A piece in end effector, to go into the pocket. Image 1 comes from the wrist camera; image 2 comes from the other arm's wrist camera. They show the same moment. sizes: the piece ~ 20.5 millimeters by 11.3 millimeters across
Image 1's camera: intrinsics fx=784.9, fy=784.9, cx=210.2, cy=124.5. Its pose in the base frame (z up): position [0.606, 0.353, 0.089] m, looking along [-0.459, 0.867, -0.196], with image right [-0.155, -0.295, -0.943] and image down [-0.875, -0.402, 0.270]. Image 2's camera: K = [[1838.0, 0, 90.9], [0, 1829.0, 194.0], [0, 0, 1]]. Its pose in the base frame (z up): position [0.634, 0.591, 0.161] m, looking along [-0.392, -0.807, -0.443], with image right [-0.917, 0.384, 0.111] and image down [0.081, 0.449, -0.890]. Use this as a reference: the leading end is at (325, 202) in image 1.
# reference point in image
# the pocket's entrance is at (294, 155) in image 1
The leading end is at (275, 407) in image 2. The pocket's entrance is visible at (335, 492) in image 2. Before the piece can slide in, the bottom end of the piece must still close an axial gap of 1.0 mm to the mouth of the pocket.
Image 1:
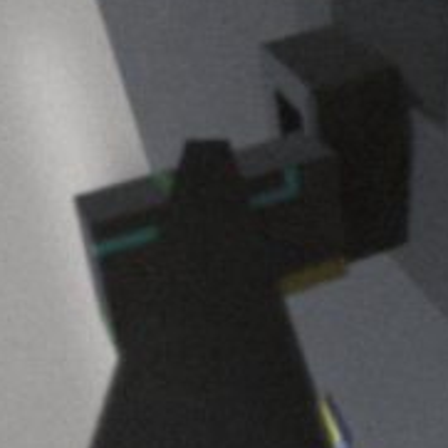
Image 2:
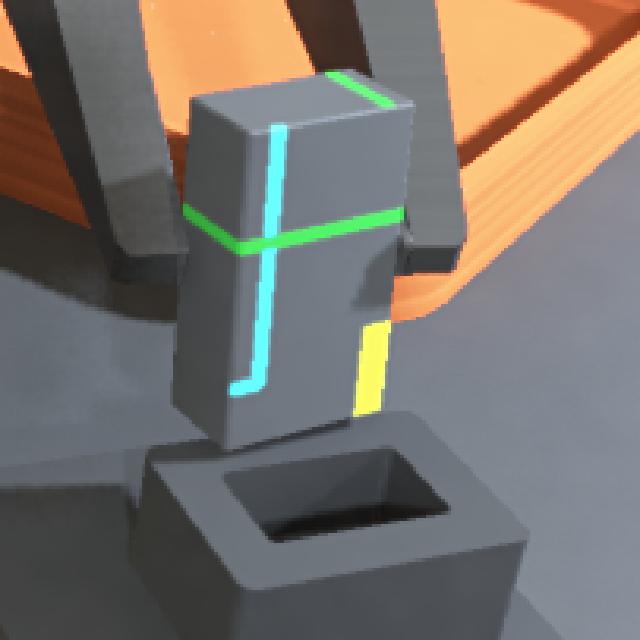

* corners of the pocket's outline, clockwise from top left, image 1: (273, 85), (302, 113), (315, 226), (287, 191)
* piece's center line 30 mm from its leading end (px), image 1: (138, 261)
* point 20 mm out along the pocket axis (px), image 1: (181, 189)
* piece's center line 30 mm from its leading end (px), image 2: (297, 157)
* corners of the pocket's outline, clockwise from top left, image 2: (217, 473), (393, 445), (454, 511), (271, 544)
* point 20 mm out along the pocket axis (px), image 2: (369, 327)
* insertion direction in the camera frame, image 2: [-0.11, 0.89, 0.44]
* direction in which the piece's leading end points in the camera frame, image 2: [-0.03, 0.91, 0.41]
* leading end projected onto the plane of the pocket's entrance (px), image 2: (274, 414)
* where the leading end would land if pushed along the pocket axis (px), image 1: (331, 200)
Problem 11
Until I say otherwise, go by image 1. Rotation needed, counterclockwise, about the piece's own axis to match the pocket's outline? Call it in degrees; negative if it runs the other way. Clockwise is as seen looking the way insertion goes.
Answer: -6
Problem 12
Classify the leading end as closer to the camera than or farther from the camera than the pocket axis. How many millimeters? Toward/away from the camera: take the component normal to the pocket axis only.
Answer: closer, 11.8 mm
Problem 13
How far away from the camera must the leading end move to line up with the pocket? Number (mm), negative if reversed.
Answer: 11.8
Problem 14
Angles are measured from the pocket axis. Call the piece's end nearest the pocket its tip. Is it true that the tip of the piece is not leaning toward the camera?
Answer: Yes
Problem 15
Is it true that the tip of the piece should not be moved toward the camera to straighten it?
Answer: No
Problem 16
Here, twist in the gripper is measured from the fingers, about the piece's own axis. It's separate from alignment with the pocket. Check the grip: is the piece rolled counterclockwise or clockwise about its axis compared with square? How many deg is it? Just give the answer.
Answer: counterclockwise, 21°
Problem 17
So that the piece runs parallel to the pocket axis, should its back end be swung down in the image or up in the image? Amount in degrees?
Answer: 0°
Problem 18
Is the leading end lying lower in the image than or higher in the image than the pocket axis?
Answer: lower
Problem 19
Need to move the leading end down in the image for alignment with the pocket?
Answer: no
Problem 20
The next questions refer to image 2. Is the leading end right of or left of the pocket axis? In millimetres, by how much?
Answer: left, 7.9 mm
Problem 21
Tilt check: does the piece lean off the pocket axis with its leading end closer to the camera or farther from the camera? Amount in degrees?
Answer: closer, 1°
